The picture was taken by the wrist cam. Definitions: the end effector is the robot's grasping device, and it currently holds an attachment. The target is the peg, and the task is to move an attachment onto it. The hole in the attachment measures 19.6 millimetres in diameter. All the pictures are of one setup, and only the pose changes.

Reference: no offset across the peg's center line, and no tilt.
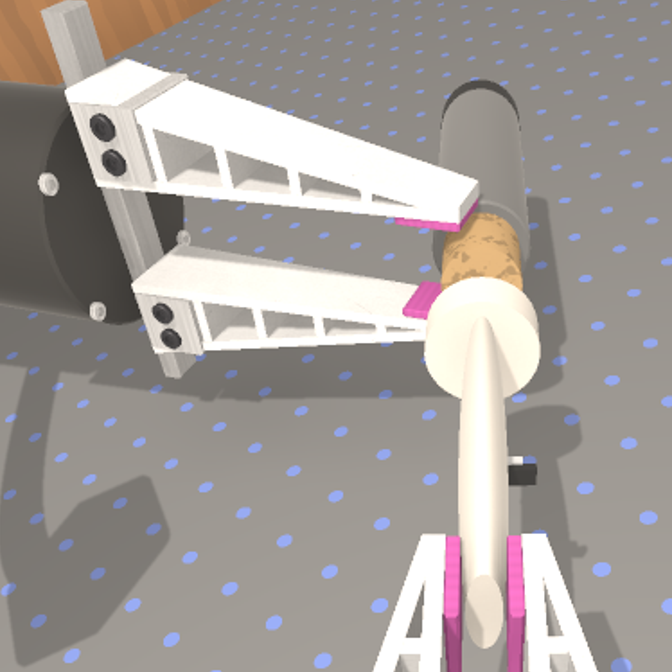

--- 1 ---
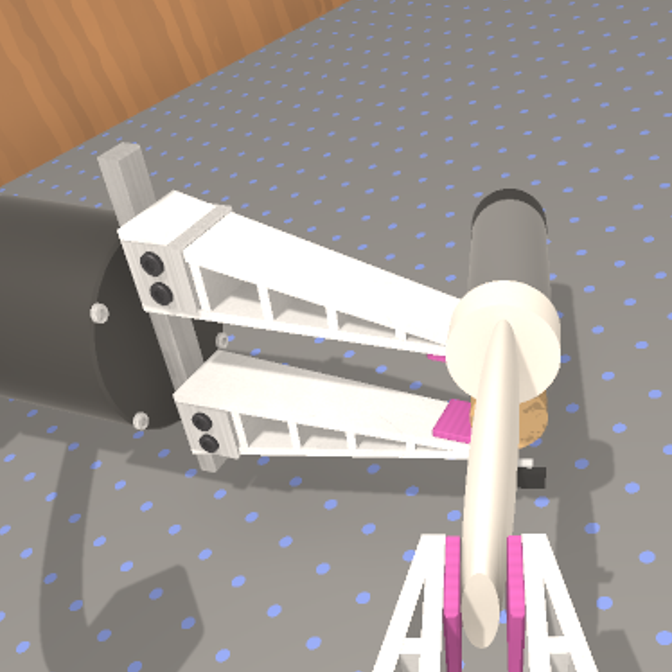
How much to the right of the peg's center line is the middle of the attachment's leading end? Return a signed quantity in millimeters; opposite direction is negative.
-0.9
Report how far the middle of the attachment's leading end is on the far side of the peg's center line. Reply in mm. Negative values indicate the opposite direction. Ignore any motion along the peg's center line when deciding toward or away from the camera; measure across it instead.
-26.2
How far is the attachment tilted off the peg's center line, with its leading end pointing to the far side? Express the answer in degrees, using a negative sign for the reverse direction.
0
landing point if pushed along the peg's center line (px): [505, 325]
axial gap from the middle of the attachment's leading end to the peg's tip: 2.6 mm

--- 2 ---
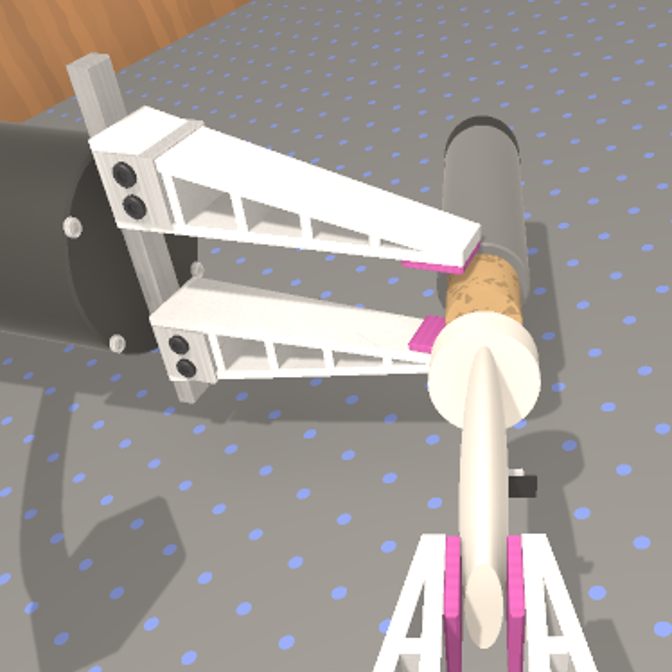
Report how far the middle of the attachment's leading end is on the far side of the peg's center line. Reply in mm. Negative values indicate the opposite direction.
-3.6
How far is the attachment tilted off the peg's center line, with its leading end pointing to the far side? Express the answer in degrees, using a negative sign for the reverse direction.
7
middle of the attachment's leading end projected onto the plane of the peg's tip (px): [483, 312]
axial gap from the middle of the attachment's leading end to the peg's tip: 21.6 mm

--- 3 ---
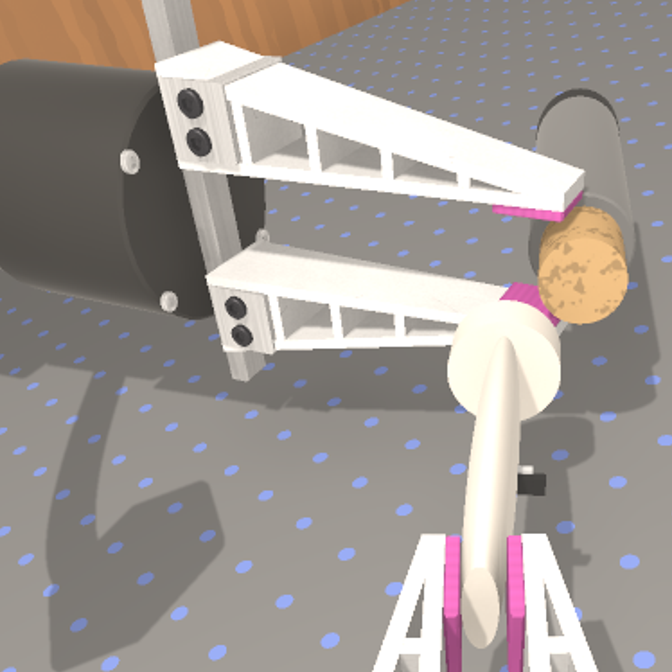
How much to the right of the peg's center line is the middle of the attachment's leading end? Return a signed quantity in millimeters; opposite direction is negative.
-16.3
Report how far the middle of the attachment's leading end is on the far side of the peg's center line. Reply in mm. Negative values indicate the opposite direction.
14.8
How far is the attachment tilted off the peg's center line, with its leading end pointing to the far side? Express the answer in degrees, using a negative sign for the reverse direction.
1
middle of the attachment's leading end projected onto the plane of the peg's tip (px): [507, 343]
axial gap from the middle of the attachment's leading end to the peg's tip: 3.8 mm

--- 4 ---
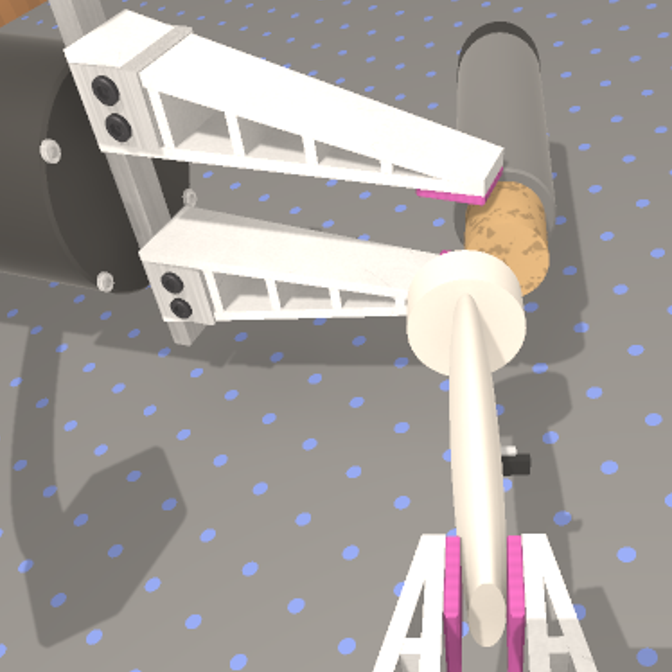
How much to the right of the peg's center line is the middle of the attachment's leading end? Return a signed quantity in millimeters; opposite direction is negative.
-9.5
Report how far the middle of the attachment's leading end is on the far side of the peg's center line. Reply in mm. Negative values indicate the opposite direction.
-0.9
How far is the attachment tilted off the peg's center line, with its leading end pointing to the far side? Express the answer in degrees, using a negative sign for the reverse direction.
0
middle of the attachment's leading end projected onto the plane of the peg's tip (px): [465, 260]
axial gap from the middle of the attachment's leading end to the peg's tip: 15.7 mm

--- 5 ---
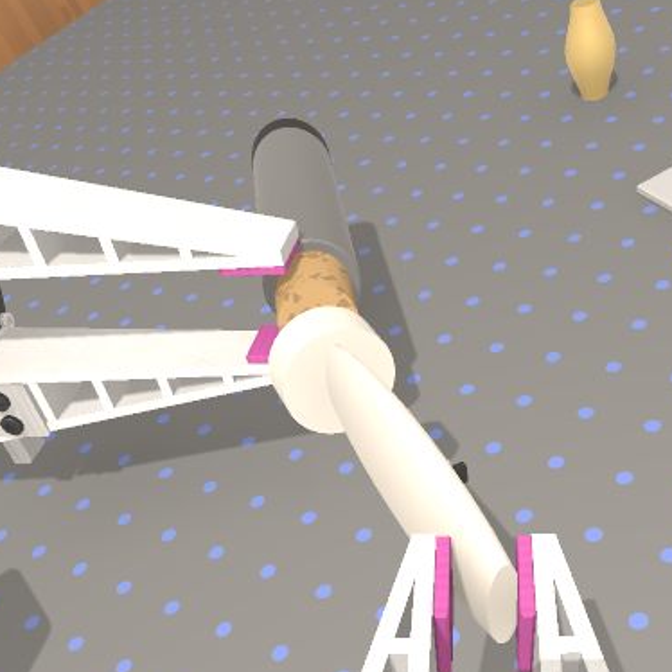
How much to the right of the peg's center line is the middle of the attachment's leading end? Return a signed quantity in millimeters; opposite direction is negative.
-0.3
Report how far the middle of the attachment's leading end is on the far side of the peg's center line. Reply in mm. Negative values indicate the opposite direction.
-3.8
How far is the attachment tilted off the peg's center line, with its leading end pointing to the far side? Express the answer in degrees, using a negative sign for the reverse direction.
1
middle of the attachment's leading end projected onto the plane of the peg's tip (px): [315, 309]
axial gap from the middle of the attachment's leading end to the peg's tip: 22.4 mm

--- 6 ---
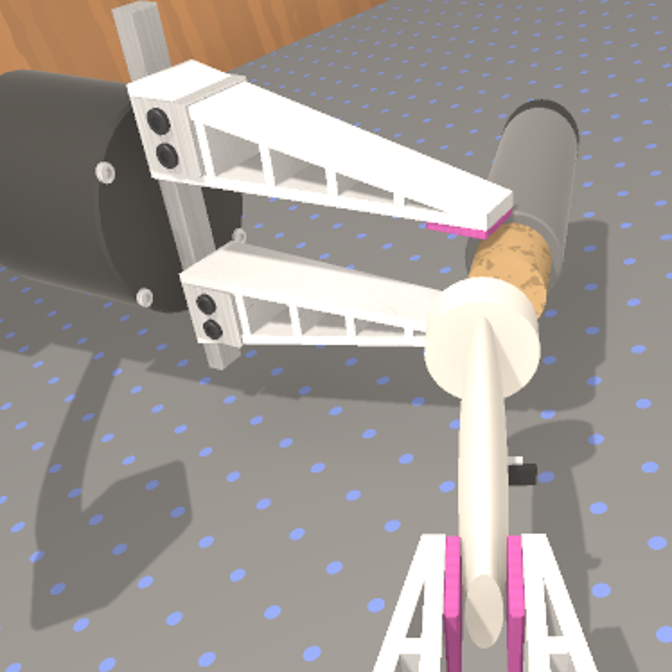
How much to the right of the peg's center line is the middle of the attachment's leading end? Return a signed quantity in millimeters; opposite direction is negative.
-3.5
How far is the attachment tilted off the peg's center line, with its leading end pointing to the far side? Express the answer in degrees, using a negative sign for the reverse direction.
0
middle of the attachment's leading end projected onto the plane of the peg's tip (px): [491, 292]
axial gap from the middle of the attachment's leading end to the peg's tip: 16.8 mm

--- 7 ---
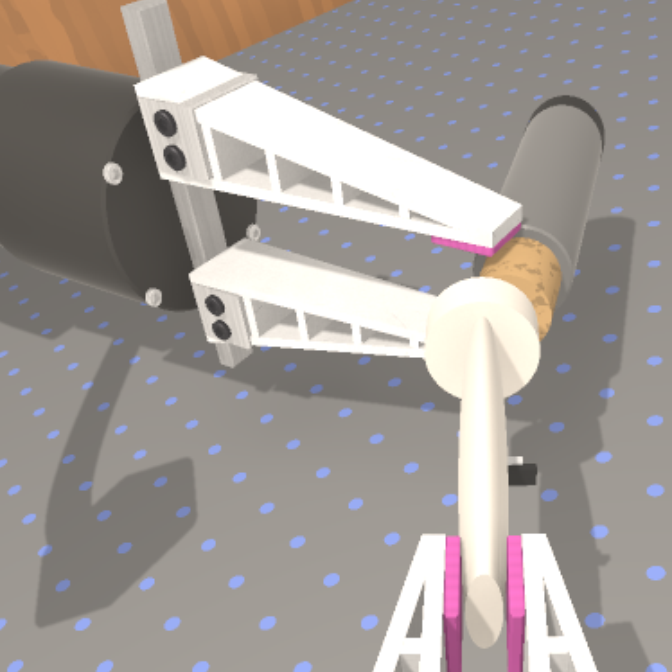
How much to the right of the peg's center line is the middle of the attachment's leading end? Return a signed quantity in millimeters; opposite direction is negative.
-5.0
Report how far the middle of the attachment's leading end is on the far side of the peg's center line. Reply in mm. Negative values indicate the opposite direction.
-0.2
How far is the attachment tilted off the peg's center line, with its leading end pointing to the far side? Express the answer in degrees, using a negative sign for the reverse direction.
3
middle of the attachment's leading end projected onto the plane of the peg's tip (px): [489, 306]
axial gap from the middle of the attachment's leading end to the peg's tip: 9.4 mm
